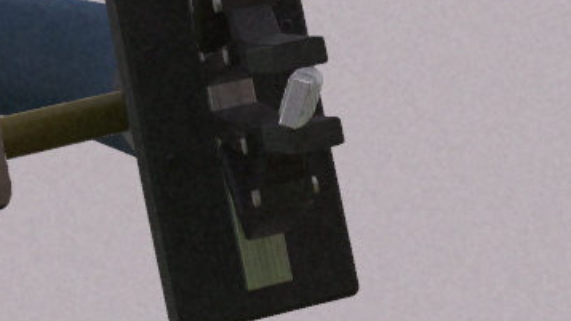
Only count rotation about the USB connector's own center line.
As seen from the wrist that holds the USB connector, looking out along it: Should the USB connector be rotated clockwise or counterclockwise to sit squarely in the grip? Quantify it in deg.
29° clockwise
